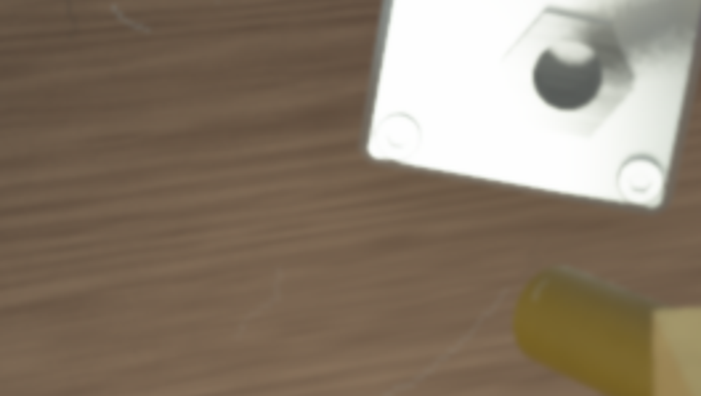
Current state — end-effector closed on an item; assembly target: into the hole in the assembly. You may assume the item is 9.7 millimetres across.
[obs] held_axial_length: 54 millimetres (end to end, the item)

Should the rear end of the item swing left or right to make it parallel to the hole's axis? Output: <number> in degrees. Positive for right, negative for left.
-36

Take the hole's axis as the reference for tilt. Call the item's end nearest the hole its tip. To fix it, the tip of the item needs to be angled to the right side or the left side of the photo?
It needs to be angled to the right side.

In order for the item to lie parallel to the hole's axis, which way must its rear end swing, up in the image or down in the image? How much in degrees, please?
down, 2 deg

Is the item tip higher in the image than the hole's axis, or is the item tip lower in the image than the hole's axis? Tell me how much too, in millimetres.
lower, 12.2 mm

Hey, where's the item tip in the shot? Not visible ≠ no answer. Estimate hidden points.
[552, 314]

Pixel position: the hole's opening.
[566, 76]

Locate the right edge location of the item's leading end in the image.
[591, 304]

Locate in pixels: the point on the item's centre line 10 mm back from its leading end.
[618, 343]

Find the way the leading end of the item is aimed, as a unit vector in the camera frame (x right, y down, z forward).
[-0.60, -0.10, 0.80]

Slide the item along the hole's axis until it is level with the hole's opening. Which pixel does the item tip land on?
[547, 164]
